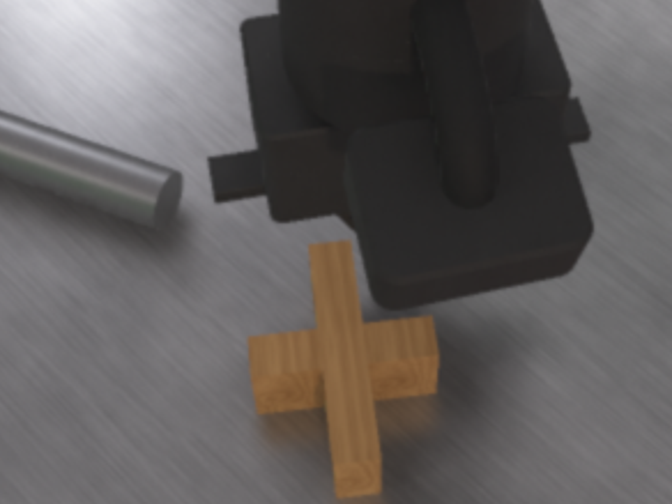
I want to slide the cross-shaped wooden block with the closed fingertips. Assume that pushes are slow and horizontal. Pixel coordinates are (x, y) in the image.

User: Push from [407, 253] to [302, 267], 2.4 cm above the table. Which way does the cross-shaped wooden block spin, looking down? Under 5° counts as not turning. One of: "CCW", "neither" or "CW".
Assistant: CCW
